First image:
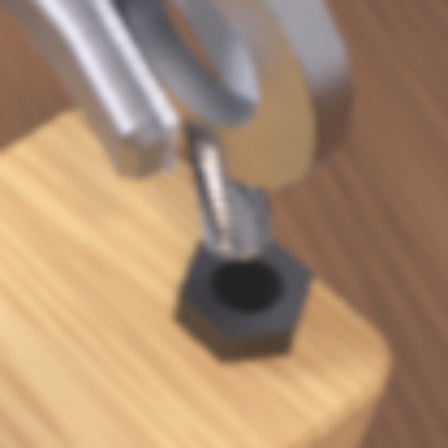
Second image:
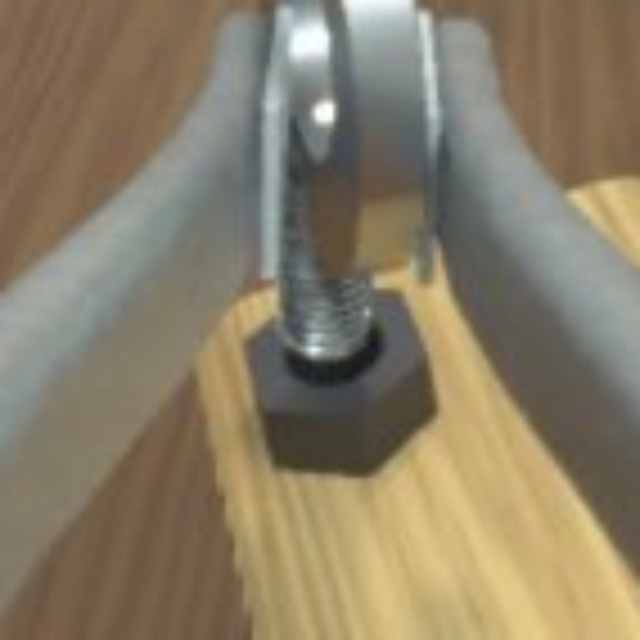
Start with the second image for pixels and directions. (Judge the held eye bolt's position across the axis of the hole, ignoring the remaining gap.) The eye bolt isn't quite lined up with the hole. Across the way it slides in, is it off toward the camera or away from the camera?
toward
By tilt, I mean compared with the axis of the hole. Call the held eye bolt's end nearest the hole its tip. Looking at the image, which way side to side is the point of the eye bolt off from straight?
Left
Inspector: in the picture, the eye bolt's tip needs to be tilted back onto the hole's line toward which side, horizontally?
Right
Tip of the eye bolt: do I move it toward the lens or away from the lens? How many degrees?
Toward the lens, 12°
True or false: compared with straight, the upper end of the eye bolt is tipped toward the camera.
True
